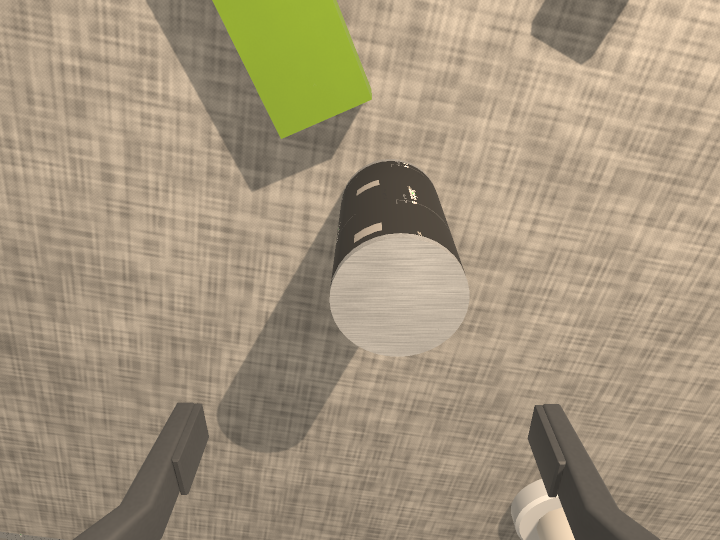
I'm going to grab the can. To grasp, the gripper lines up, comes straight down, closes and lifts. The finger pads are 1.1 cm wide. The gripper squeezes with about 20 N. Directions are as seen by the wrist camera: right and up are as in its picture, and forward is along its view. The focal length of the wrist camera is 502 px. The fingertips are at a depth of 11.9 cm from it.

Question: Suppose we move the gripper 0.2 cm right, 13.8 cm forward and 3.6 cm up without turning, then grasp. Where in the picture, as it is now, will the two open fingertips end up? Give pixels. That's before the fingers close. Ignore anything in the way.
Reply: (293, 268) and (443, 268)

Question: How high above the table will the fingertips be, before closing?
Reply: 9.7 cm

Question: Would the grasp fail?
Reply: Yes.

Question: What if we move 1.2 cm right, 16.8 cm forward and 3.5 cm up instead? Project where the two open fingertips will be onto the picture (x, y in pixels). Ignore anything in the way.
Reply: (316, 270) and (451, 270)

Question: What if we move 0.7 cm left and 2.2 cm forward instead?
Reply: (204, 396) and (477, 397)

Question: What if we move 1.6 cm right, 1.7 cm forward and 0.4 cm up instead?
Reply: (284, 388) and (569, 389)

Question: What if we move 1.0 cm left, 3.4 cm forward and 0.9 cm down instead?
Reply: (208, 417) and (460, 418)

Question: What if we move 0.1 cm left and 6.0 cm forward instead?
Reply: (253, 369) and (469, 370)

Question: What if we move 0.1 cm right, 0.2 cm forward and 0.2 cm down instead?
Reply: (212, 424) and (531, 426)

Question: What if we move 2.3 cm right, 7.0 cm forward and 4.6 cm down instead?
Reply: (324, 485) and (529, 487)

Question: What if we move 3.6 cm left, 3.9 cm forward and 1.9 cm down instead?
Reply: (129, 442) and (372, 444)
